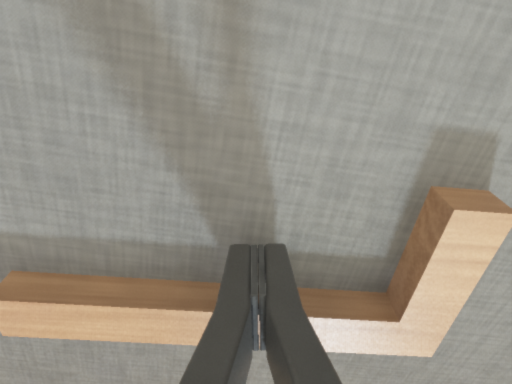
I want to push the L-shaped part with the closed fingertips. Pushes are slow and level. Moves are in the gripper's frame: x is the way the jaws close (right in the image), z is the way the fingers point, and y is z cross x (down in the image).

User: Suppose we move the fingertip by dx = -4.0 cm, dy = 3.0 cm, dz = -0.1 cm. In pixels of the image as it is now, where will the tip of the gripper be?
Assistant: (137, 342)

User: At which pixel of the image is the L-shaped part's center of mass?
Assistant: (272, 303)

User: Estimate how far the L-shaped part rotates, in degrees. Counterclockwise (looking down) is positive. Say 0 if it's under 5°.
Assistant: 19
